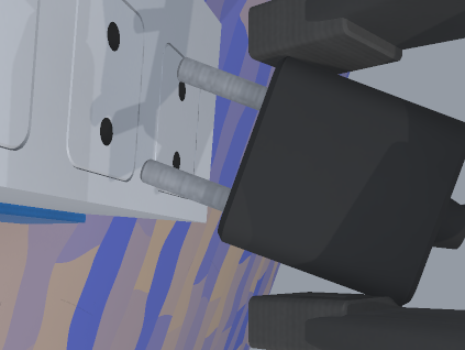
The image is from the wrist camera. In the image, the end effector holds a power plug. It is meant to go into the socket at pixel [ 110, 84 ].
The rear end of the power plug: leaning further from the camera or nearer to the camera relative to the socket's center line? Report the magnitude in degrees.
5° further

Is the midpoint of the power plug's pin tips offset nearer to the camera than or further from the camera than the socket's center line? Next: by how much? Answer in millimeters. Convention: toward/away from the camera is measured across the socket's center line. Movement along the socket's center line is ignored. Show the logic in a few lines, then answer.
Tip at (162, 119), socket at (110, 84)
Gap along the axis ≈ 16.4 mm
Pushed straight in, it lands at (75, 114)
Its miss has a component of 36.0 px nearer to the camera
Scale that way ≈ 2.56 px/mm
Offset = 36.0 / 2.56 = 14.1 mm
So: 14.1 mm nearer

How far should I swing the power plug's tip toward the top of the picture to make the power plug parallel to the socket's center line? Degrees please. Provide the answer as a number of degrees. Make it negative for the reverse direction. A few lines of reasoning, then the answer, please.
Tip at (162, 119)
50 mm back along its center line: (426, 216)
If it were straight, that would be at (449, 134)
The difference has a component of 86.2 px toward the bottom of the picture
At about 5.84 px/mm, that's 86.2 / 5.84 = 14.8 mm
Its rear end leans asin(14.8 / 50) = 17° that way, so its tip points toward the top of the picture
So: -17
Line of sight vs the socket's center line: 64°
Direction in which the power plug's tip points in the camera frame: [-0.94, -0.34, -0.02]
